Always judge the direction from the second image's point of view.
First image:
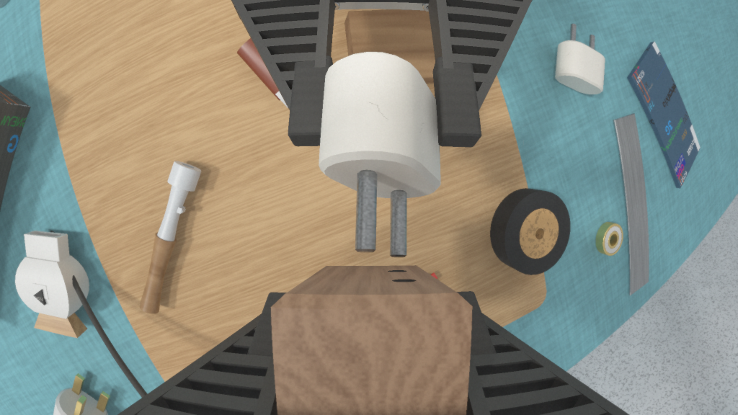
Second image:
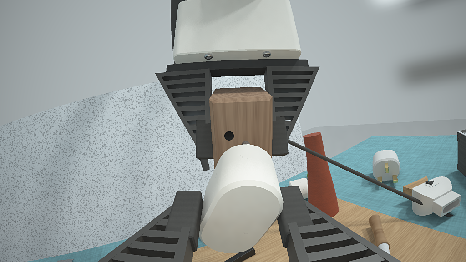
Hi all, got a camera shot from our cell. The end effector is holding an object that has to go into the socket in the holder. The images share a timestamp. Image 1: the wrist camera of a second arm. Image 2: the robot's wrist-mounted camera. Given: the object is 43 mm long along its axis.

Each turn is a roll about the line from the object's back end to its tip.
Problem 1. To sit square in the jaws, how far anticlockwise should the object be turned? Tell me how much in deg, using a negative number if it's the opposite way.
+25.4
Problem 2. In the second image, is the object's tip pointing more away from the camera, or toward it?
away
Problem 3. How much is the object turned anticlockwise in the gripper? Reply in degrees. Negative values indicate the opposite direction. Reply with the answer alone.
-25.4
